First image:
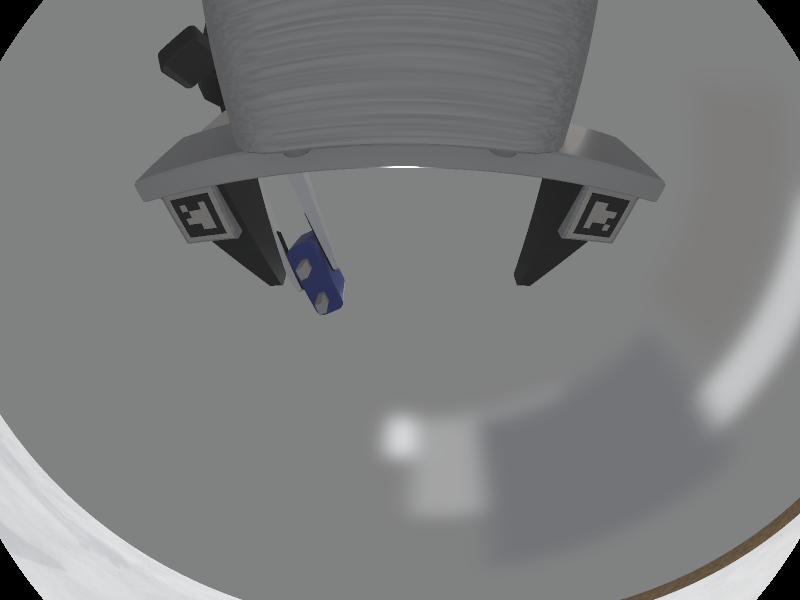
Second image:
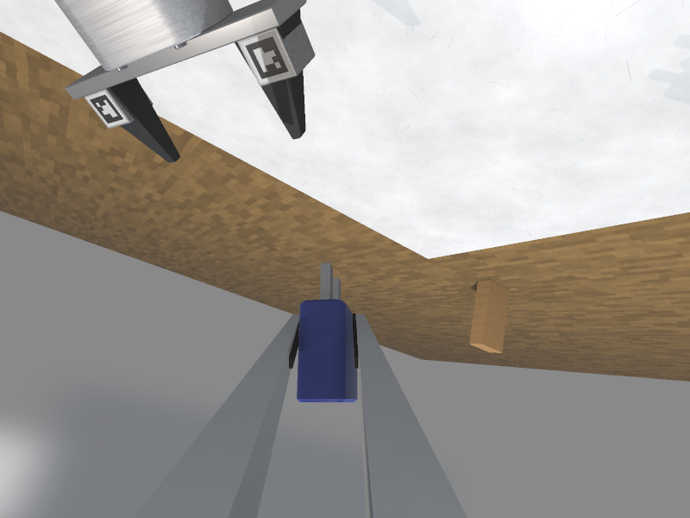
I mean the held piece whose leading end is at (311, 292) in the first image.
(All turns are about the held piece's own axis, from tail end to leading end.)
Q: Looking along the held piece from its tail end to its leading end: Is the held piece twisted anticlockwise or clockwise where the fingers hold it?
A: Anticlockwise
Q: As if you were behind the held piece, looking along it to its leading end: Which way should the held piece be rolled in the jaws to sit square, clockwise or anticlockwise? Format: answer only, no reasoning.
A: Clockwise
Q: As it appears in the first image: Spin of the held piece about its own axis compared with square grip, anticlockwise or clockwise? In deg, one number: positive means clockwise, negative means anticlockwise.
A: 7.9
